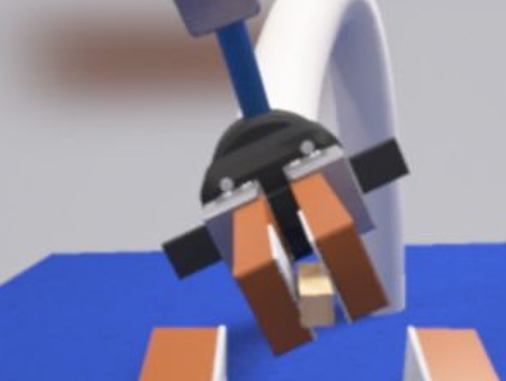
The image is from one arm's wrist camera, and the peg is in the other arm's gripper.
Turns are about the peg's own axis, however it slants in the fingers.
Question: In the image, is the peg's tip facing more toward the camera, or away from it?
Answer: Toward
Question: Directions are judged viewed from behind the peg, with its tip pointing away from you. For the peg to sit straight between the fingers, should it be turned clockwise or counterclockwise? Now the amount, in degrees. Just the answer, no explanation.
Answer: Clockwise, 23 degrees
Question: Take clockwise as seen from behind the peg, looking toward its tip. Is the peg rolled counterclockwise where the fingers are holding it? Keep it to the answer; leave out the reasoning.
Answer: Yes
